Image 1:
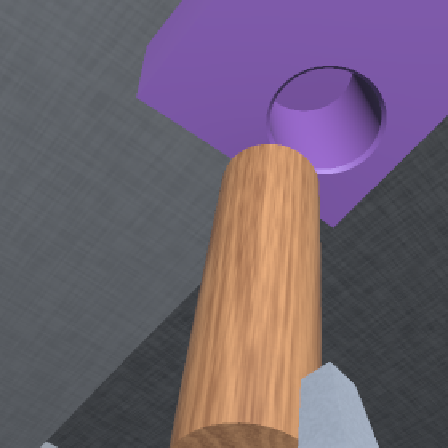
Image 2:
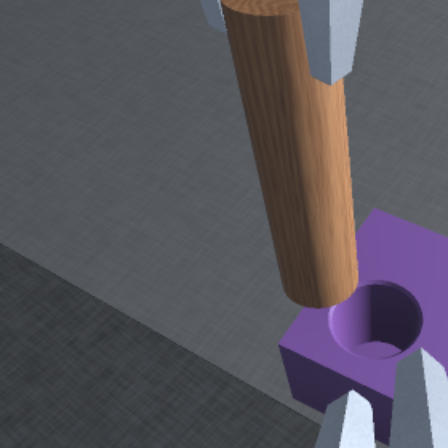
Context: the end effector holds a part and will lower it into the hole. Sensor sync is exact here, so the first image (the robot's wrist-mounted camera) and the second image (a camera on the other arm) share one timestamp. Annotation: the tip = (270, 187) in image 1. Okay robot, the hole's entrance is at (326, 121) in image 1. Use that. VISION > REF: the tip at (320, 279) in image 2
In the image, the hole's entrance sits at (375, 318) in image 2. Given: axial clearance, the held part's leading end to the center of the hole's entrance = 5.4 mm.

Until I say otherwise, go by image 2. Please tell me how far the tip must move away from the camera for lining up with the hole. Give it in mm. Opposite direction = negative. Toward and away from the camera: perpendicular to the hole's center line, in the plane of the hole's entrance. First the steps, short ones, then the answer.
Image 2: tip at (320, 279), hole at (375, 318)
Image 1: tip at (270, 187), hole at (326, 121)
Let g be the gap along the axis, d the offset away from image 2's camera, and s the offset to the right in image 2
s ≈ -16.5 mm
In image 2 it looks 12.2 mm out along the axis: 0.54 g + 0.84 d + 0.07 s = 12.2
In image 1 it looks 10.3 mm out along the axis: 0.44 g - 0.42 d - 0.79 s = 10.3
Solving: g = 5.6 mm, d = 12.3 mm
=> -12.3
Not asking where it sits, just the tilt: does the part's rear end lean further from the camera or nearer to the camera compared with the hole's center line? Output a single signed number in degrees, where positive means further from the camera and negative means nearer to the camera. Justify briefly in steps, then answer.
Tip at (320, 279)
50 mm back along its center line: (300, 142)
If it were straight, that would be at (304, 159)
The difference has a component of 18.7 px further from the camera
At about 2.83 px/mm, that's 18.7 / 2.83 = 6.6 mm
Its rear end leans asin(6.6 / 50) = 8° that way, so its tip points nearer to the camera
=> +8
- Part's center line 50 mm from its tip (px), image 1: (258, 319)
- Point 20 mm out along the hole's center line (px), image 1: (341, 159)
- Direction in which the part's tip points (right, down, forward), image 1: [0.06, -0.70, 0.71]
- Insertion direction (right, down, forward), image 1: [-0.07, -0.70, 0.72]
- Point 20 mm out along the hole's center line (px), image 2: (375, 280)
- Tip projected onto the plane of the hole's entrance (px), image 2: (321, 289)
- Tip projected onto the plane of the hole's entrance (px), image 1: (268, 176)
